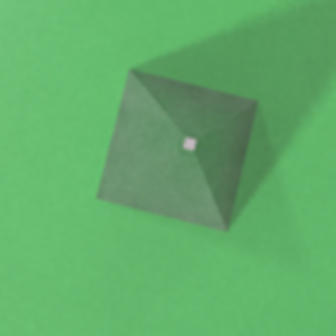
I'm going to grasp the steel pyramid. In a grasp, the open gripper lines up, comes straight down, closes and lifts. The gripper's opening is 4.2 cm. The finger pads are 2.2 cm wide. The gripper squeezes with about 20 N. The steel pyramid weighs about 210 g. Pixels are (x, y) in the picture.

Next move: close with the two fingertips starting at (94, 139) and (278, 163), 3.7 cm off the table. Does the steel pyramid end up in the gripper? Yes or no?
Yes
